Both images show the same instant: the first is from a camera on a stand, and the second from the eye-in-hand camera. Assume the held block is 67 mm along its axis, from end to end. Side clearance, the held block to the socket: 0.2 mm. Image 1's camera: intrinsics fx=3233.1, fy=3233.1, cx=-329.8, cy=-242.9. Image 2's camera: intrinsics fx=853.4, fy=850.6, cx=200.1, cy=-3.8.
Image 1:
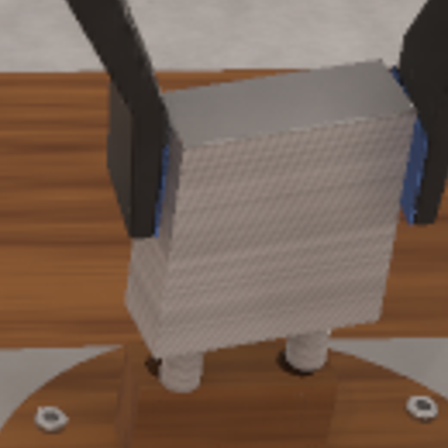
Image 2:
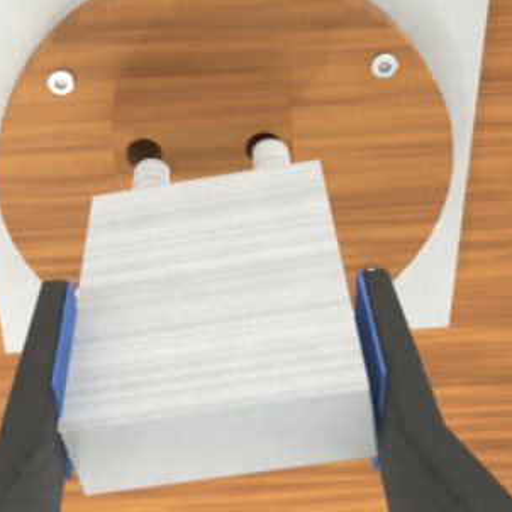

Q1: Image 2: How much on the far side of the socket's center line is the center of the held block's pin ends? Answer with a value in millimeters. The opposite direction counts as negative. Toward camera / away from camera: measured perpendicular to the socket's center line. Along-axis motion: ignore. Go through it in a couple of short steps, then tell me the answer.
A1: Image 2: tip at (210,161), socket at (203,150)
Image 1: tip at (242,369), socket at (232,363)
Let g be the gap along the axis, d the offset away from image 2's camera, and s the offset to the right in image 2
s ≈ 1.3 mm
In image 2 it looks 2.4 mm out along the axis: 0.59 g + 0.81 d = 2.4
In image 1 it looks -0.6 mm out along the axis: 0.75 g - 0.61 d + 0.25 s = -0.6
Solving: g = 0.7 mm, d = 2.4 mm
Final answer: +2.4
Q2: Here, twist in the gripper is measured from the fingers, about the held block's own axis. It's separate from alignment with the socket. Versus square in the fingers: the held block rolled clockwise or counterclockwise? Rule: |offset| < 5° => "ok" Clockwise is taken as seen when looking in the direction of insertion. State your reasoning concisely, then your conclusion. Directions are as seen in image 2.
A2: Across its tip, its midline runs from (135,174) to (286,149)
Square in the fingers, that would run from (133,164) to (287,158)
So it's rolled about 9° counterclockwise
Final answer: Counterclockwise
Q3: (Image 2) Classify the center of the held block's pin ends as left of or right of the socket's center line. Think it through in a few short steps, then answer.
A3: Tip at (210,161), socket at (203,150)
Gap along the axis ≈ 0.7 mm
Pushed straight in, it lands at (210,159)
Its miss has a component of 5.9 px right
Scale that way ≈ 4.56 px/mm
Offset = 5.9 / 4.56 = 1.3 mm
Final answer: Right
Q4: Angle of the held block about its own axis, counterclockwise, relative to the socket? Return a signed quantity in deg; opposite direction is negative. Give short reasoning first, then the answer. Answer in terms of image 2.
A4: Across its tip, its midline runs from (135,174) to (286,149)
Matched to the socket, that would run from (133,164) to (287,158)
So it's rolled about 9° counterclockwise
Final answer: +9
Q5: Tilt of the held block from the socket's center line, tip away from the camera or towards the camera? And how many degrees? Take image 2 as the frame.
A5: 1° towards
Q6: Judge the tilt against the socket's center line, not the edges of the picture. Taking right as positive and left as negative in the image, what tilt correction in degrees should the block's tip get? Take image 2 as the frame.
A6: -2°
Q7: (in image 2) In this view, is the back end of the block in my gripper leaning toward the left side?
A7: Yes
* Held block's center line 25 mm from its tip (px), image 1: (257,273)
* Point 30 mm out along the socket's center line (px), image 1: (253,246)
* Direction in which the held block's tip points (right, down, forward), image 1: [-0.02, 0.83, 0.55]
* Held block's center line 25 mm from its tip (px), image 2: (213,242)
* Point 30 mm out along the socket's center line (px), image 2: (211,246)
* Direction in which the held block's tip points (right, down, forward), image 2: [-0.01, -0.45, 0.89]
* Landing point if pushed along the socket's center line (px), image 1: (241,372)
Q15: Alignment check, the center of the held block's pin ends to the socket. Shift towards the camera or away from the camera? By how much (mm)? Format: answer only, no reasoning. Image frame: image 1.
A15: 1.8 mm away
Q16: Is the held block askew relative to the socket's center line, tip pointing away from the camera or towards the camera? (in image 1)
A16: Away
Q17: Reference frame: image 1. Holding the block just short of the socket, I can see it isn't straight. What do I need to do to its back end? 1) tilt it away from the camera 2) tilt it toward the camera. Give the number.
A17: 1
